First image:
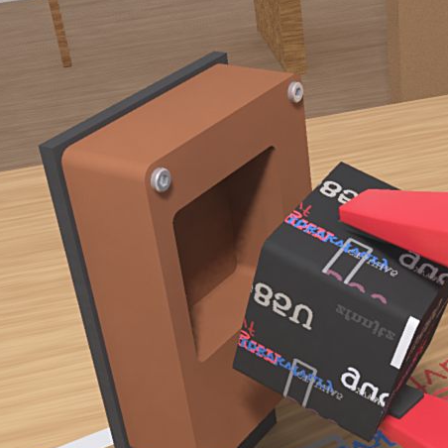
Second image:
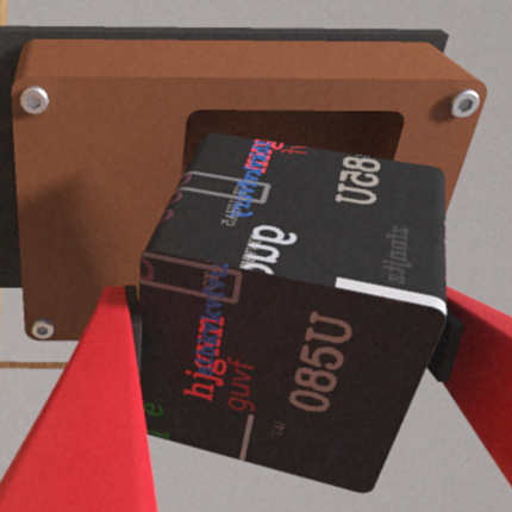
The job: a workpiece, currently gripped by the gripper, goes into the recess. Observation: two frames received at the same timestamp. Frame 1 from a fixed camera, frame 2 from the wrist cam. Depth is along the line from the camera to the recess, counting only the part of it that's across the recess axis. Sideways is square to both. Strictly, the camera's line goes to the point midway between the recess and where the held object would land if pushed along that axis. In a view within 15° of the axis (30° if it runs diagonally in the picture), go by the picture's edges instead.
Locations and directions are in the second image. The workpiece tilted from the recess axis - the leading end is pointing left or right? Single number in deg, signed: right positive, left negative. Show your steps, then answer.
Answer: Leading end at [297, 246]
30 mm back along its center line: [278, 324]
If it were straight, that would be at [331, 319]
The difference has a component of 50.9 px left
At about 4.89 px/mm, that's 50.9 / 4.89 = 10.4 mm
Its rear end leans asin(10.4 / 30) = 20° that way, so its leading end points right
=> 20
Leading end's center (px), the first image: [287, 264]
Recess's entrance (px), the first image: [237, 252]
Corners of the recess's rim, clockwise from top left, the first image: [170, 215], [275, 142], [291, 282], [198, 366]
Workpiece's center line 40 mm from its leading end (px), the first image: [402, 323]
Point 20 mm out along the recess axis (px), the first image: [289, 265]
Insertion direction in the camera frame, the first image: [-0.85, -0.21, 0.49]
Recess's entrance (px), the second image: [278, 208]
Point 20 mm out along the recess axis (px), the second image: [296, 247]
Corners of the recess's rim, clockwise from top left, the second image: [187, 109], [407, 111], [356, 292], [170, 291]
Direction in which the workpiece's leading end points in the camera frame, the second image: [0.35, -0.63, 0.70]
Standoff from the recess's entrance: 19.1 mm
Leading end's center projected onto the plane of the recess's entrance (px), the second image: [280, 208]
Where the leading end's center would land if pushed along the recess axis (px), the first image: [237, 251]
